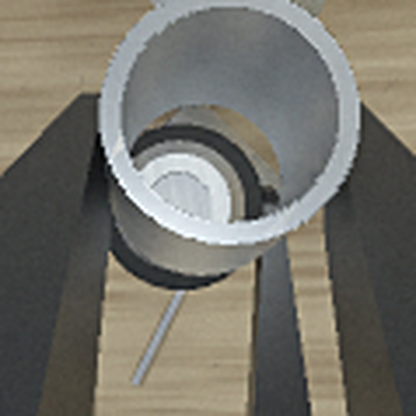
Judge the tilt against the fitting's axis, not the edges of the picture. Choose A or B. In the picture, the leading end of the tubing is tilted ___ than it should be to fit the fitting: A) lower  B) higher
A
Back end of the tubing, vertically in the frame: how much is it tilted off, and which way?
4°, up
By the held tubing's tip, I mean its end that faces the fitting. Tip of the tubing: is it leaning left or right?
Left.
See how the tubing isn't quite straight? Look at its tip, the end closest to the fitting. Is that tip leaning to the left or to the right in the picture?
Left
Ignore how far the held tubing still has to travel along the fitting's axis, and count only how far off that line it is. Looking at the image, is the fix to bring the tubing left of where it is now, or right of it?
The fix is to bring it left.
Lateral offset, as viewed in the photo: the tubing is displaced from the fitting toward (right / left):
Right
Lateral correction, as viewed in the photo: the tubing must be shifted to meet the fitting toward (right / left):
Left
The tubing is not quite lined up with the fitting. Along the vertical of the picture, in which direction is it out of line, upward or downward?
Upward
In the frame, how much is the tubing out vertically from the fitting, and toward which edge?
2 mm, toward the top edge
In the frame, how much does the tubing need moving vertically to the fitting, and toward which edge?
2 mm, toward the bottom edge
